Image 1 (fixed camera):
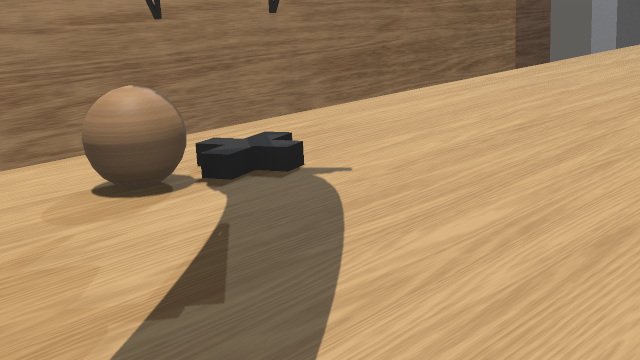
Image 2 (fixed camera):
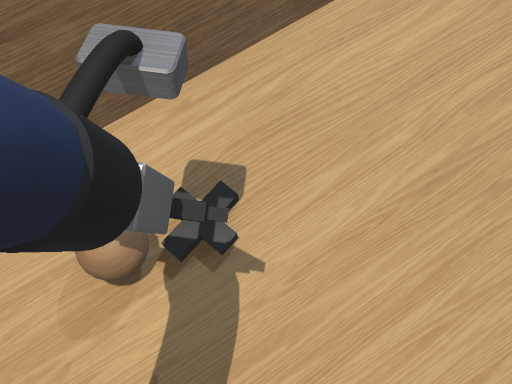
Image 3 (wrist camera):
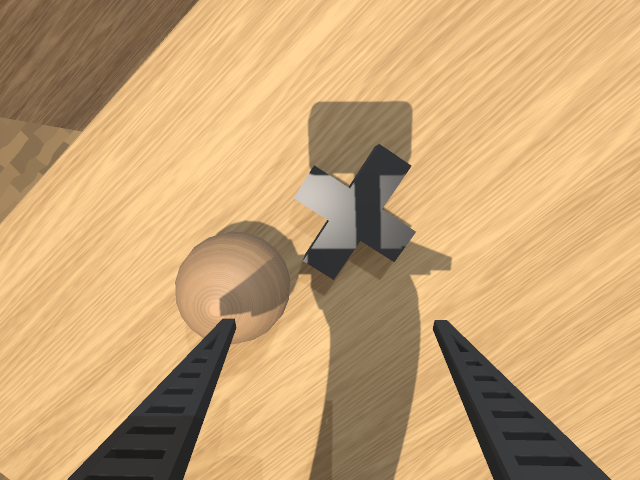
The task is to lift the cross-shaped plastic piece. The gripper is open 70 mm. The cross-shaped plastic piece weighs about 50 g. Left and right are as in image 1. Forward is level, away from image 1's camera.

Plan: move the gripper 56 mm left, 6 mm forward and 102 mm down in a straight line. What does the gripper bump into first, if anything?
The ball
